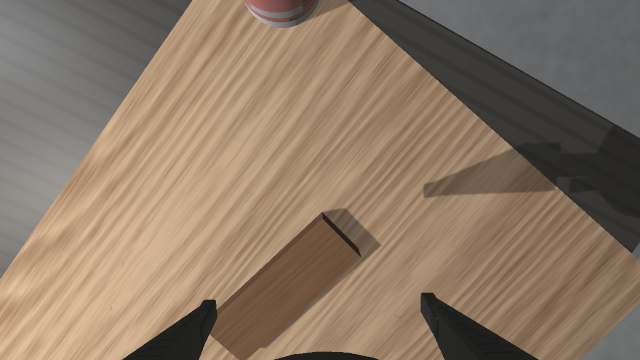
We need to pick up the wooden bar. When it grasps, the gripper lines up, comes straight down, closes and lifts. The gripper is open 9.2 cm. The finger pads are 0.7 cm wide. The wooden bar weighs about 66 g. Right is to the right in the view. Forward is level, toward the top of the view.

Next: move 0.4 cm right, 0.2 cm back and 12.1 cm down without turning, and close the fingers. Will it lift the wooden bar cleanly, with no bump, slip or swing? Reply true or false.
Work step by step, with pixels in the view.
Open fingertips: [264, 226] and [378, 223]
Their height above the table: 0.6 cm
Way in: clear.
The fingers overlap it by 1.3 cm from their tips.
They meet a corner or a slope.
That's too steep for friction to hold.
Answer: false

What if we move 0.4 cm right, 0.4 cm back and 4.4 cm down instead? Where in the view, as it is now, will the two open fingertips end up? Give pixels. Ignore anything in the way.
[246, 272] and [404, 267]

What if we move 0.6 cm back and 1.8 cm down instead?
[227, 300] and [408, 294]

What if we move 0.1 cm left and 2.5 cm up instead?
[196, 345] and [438, 336]

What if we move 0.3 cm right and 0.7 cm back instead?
[223, 322] and [425, 315]

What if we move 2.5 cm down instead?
[230, 282] and [405, 276]

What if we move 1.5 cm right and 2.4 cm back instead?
[251, 355] and [448, 348]

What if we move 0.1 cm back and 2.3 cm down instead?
[229, 285] and [406, 279]
